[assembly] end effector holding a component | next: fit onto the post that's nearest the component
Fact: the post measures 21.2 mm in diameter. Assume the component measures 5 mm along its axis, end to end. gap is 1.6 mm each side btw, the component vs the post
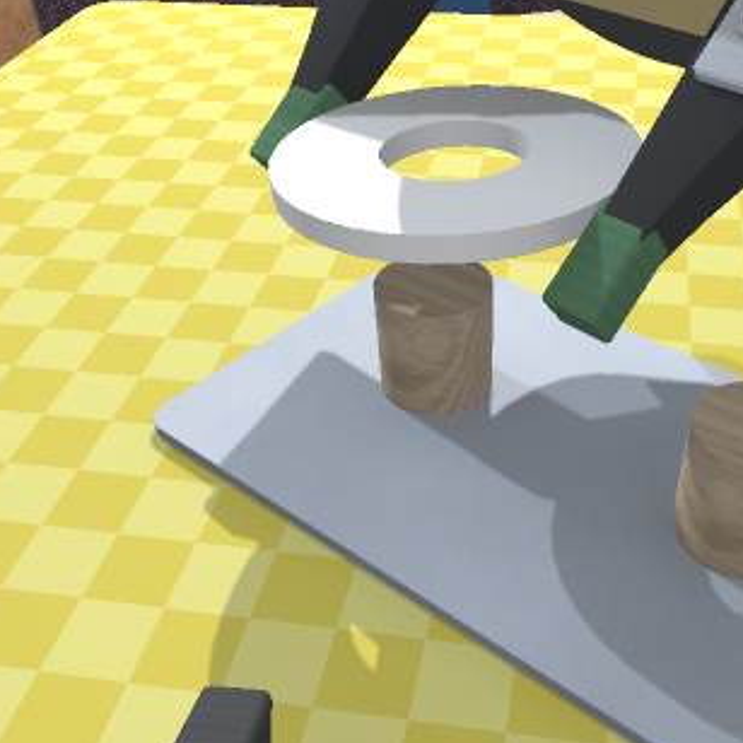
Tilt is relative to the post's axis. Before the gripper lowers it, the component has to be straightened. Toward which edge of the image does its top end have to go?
Right

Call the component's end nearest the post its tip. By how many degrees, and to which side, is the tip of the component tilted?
2° to the right

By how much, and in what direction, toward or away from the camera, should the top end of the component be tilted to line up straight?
2° toward the camera

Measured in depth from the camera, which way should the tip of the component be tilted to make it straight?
Away from the camera
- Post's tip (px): x=433, y=283
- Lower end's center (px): x=456, y=176
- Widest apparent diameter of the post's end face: 120 px
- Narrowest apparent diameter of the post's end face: 65 px
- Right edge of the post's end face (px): x=493, y=282
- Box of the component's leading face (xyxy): [274, 110, 640, 265]
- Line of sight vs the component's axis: 66°
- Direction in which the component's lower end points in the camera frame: [0.05, 0.78, 0.62]
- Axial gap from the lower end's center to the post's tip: 20.4 mm
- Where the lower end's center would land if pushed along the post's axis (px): x=458, y=283
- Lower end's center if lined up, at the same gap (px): x=429, y=175
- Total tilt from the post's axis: 3°
